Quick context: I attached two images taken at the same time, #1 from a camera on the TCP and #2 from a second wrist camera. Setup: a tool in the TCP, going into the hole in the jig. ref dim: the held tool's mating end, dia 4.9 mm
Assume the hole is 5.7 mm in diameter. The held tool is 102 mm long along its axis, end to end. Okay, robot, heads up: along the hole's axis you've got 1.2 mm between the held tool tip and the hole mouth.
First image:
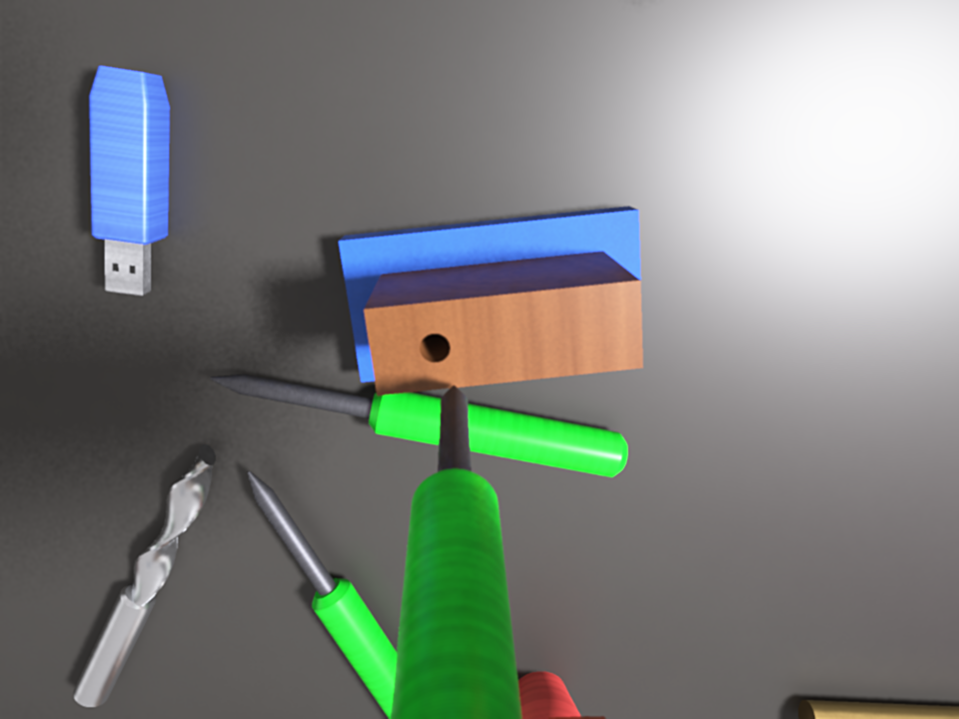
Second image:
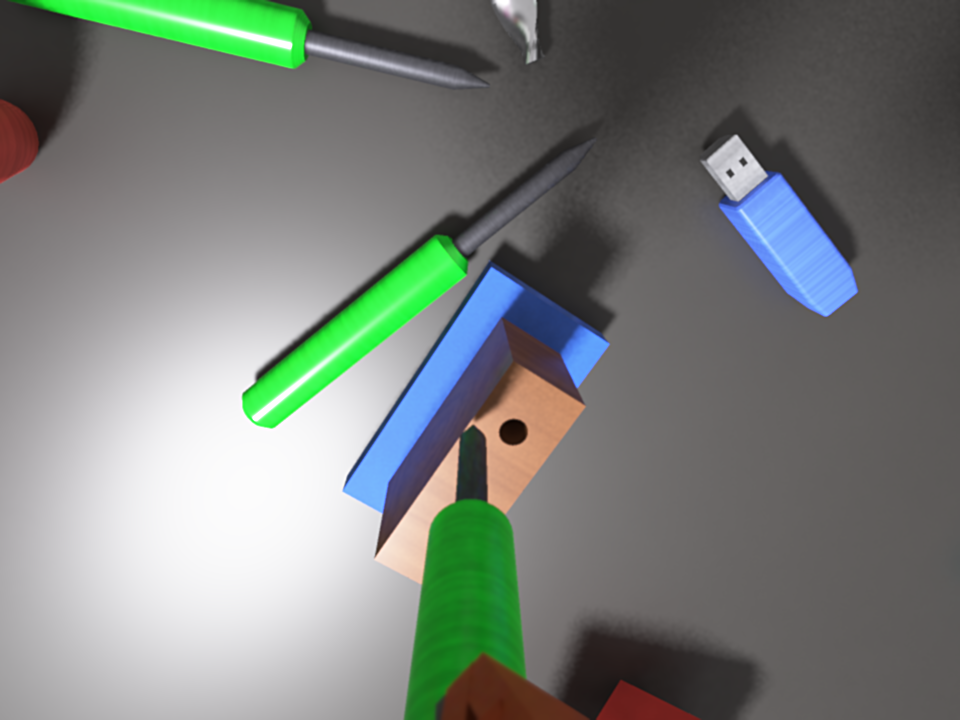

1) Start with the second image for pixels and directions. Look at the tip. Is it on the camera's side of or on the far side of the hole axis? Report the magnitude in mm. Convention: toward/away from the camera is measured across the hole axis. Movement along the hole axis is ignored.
Camera's side, 3 mm
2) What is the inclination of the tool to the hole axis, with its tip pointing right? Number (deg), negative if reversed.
2
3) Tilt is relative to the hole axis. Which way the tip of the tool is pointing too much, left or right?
It points too much to the right.
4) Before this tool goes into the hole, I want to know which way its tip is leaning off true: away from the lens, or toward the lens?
Away from the lens
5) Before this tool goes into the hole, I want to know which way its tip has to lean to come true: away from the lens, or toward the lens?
Toward the lens
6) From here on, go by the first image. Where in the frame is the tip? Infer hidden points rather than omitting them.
(453, 386)
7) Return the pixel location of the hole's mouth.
(435, 348)
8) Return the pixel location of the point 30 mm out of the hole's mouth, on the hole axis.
(430, 409)
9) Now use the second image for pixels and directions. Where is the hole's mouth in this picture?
(513, 432)
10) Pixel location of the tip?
(473, 426)
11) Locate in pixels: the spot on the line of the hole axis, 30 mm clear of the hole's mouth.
(529, 512)
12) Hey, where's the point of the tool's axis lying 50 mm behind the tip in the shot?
(470, 578)
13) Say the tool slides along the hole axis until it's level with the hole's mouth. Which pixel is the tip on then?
(473, 423)
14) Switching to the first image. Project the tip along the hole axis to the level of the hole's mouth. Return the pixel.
(453, 384)
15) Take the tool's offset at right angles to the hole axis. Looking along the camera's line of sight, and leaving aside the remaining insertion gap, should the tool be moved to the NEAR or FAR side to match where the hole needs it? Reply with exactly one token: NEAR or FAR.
NEAR
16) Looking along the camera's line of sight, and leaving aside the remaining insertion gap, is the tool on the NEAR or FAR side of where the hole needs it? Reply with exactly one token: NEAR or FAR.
FAR
